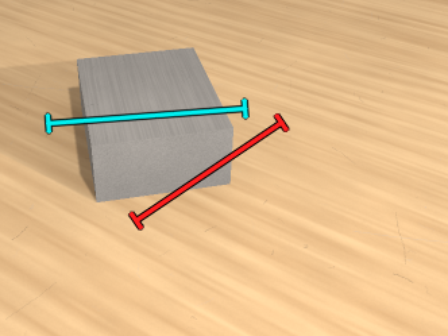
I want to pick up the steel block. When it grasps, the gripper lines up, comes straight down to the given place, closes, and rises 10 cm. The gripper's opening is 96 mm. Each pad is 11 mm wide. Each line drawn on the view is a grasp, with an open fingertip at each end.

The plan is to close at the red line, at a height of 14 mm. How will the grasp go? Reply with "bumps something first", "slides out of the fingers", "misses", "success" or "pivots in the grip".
slides out of the fingers
